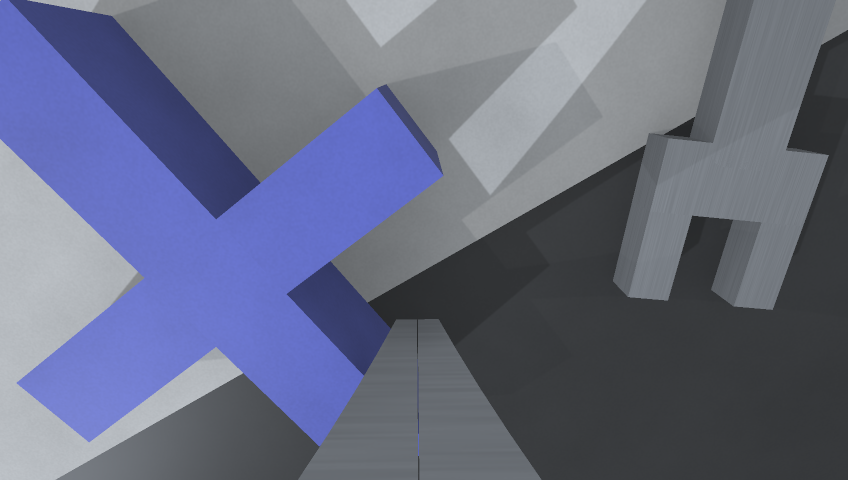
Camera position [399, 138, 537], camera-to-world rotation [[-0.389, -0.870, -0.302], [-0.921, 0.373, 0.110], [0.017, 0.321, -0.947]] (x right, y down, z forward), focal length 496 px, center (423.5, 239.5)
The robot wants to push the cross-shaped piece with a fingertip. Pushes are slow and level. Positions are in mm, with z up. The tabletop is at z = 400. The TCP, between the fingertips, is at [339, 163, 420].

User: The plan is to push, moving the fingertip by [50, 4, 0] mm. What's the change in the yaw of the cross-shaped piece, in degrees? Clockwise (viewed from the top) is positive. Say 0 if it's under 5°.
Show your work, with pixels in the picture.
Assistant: The push goes from [417, 331] to [318, 165].
In the picture, it goes mostly up.
The center of mass is at [241, 258]. Projected to the push's height, it's at [237, 262].
The push's line passes right of the center of mass.
Pushing up, right of the center of mass, turns it counterclockwise.
Answer: -21

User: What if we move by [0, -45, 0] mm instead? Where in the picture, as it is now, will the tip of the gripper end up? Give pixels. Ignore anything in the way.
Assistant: [576, 269]
